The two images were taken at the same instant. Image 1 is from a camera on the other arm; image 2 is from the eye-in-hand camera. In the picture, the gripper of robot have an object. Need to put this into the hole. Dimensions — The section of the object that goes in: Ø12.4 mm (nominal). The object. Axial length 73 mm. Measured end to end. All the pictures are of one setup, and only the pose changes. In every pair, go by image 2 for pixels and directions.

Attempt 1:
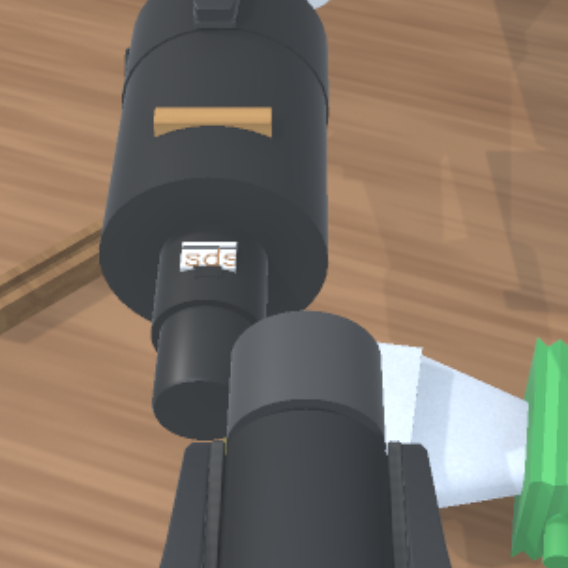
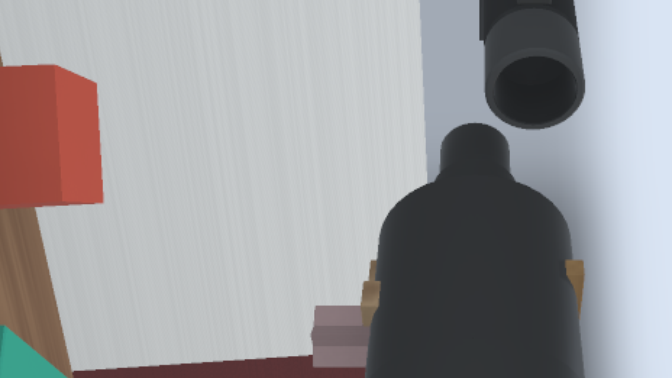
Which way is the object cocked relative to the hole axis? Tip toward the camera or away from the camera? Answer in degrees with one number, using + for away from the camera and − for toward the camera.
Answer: 0
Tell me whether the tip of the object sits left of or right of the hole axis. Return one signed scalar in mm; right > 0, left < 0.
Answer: -10.9
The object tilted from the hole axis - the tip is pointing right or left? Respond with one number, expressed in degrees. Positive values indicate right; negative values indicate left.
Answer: 0

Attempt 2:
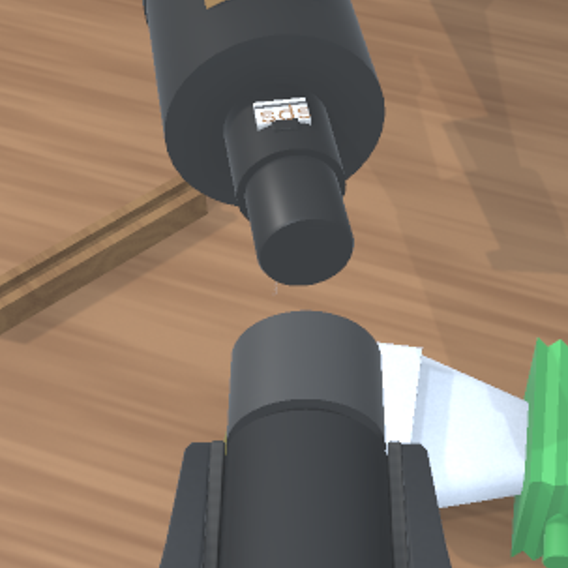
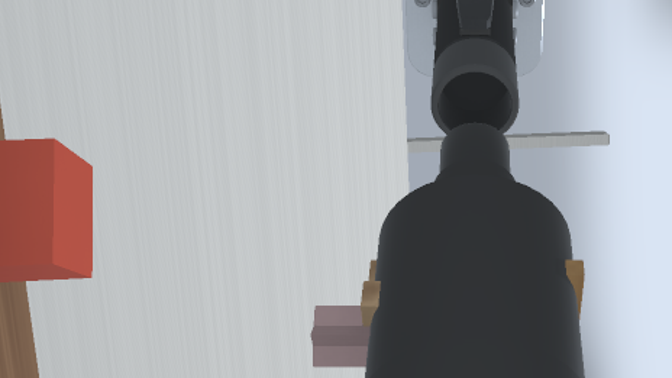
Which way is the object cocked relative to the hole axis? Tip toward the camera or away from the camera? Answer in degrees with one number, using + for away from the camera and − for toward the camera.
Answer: -10
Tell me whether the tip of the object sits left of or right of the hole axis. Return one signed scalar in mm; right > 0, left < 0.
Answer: 0.0
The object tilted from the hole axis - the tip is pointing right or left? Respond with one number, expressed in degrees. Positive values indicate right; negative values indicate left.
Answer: 0

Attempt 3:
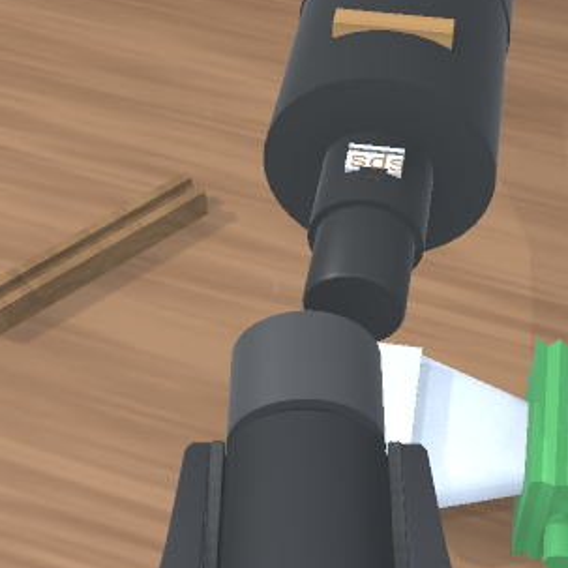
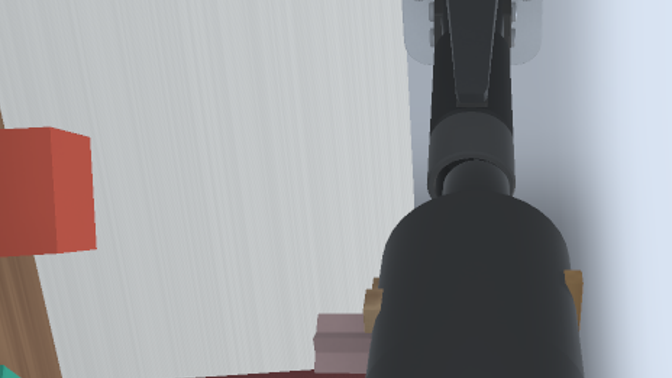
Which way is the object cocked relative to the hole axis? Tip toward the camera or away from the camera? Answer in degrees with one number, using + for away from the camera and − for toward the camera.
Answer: +9
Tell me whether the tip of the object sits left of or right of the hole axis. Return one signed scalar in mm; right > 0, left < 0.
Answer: +1.0
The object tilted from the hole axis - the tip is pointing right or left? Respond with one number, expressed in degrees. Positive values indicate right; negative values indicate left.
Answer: 0

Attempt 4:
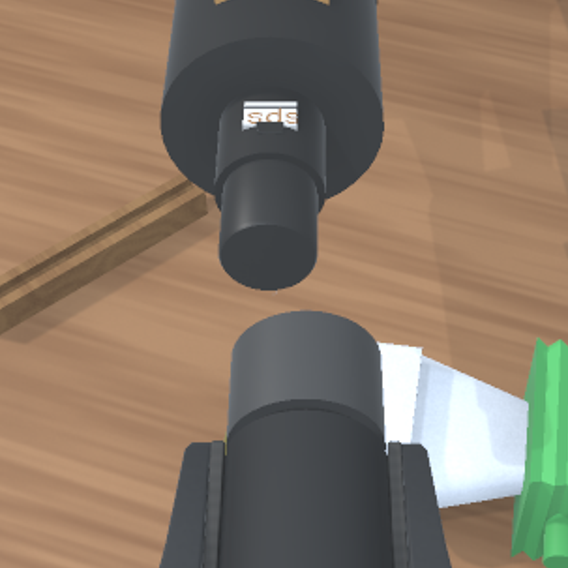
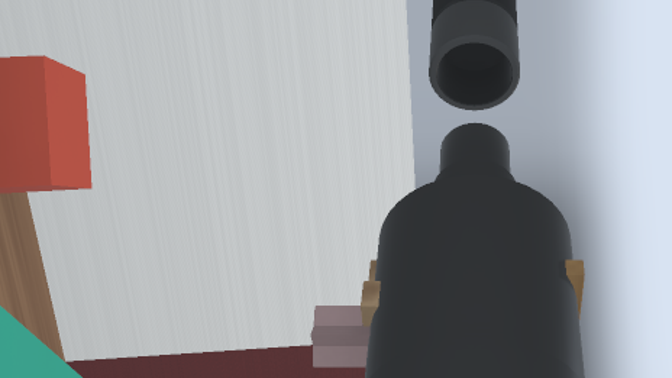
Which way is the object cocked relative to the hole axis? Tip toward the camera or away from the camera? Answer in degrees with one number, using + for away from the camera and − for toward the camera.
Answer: 0
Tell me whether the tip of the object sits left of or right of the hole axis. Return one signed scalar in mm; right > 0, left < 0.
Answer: +0.1
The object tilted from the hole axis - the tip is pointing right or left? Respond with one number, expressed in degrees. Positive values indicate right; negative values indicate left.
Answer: 0

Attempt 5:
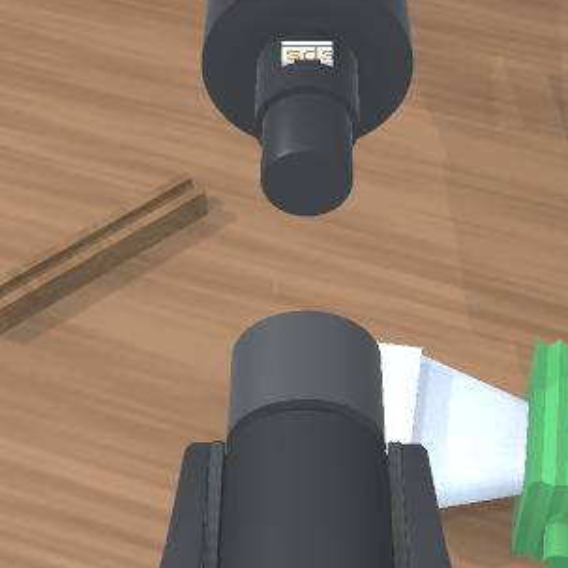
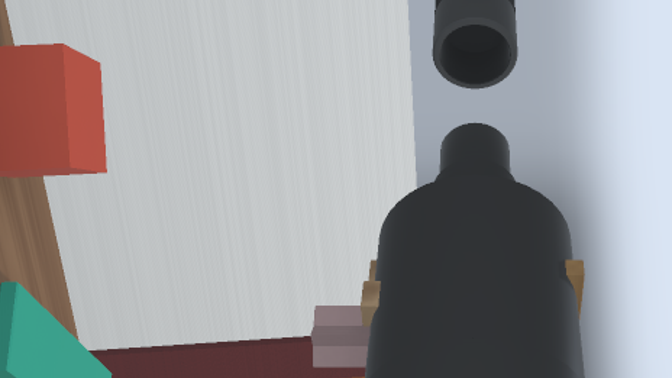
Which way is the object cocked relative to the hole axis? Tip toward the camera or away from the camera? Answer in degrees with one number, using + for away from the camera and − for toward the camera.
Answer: 0
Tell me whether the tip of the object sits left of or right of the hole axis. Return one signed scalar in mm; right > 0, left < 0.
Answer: 0.0
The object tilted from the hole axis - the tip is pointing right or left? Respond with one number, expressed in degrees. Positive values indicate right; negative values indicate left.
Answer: 0

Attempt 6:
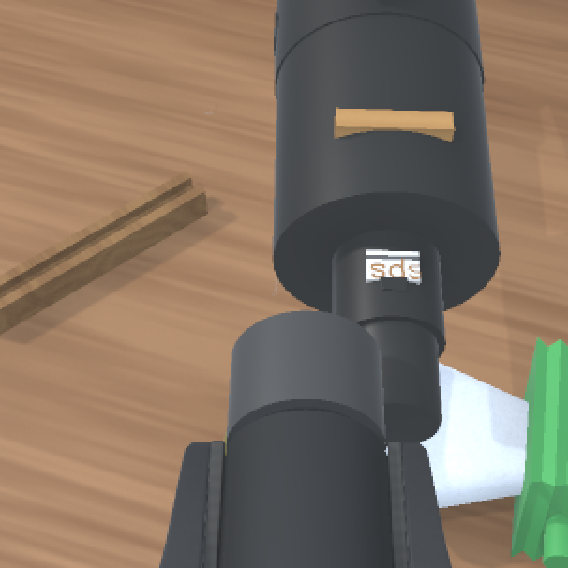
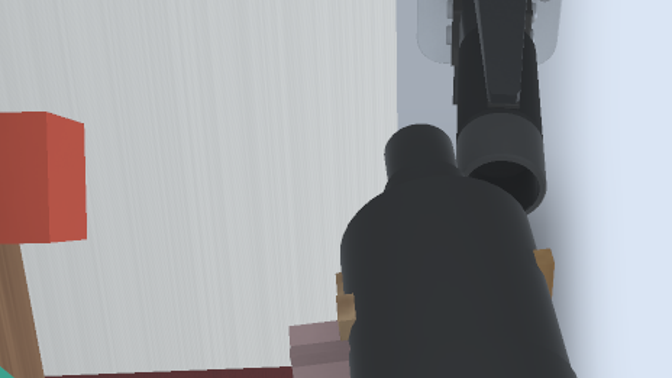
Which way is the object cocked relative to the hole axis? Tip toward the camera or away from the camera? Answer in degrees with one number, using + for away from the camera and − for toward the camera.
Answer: 0
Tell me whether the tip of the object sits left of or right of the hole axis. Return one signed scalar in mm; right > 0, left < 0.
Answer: -15.4
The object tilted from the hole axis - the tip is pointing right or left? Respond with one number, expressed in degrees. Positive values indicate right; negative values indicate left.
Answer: -9
